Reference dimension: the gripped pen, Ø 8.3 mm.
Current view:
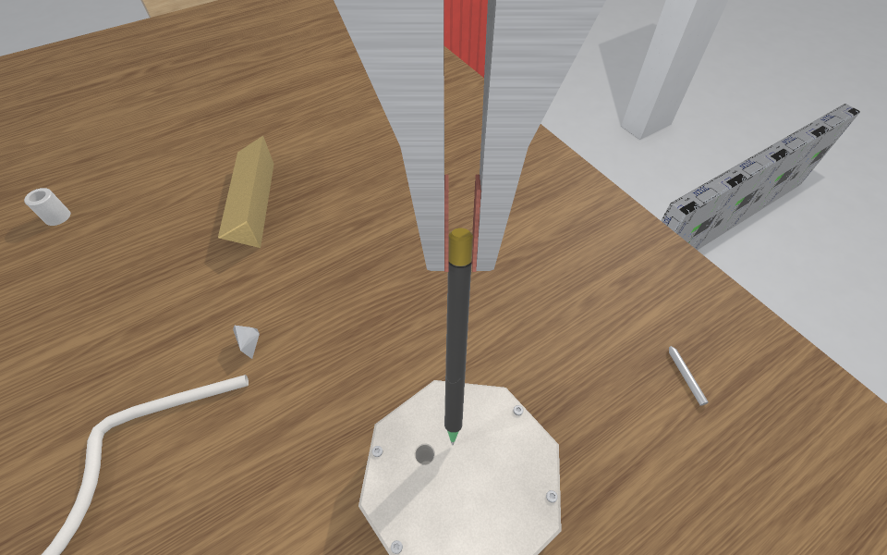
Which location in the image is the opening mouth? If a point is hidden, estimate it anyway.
[424, 454]

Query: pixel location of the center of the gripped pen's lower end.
[452, 444]

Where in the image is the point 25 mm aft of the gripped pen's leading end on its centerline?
[453, 410]

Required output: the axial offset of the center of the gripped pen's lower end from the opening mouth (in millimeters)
1.5 mm

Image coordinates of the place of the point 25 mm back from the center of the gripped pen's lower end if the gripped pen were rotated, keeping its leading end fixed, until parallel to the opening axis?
[453, 427]

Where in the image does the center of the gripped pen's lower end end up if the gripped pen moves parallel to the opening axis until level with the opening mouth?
[452, 445]

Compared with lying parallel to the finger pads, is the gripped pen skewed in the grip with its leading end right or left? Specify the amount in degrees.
Left, 1°

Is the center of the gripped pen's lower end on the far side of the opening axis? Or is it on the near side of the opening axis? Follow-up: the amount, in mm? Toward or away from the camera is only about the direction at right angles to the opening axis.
Far side, 3.3 mm

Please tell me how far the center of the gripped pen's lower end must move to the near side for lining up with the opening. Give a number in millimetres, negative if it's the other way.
3.3

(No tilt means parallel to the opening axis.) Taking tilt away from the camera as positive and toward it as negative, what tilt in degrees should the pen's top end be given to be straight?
-19°
